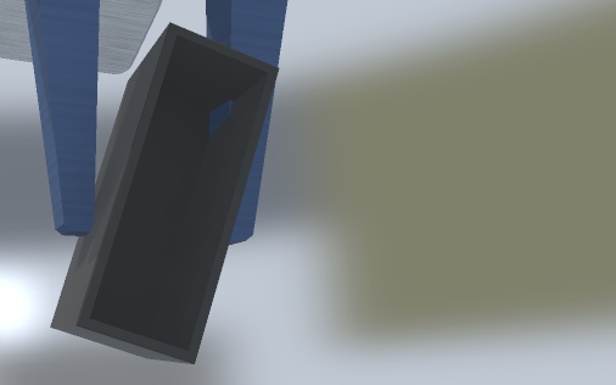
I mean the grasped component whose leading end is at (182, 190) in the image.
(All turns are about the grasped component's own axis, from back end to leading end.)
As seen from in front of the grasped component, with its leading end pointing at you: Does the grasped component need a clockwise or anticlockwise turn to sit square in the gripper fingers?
anticlockwise

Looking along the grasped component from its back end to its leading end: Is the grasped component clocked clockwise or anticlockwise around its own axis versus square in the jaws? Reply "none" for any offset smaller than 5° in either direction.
anticlockwise

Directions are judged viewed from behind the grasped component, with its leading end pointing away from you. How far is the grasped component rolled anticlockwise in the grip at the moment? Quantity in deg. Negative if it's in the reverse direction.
17

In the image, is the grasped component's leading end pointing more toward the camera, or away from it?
toward
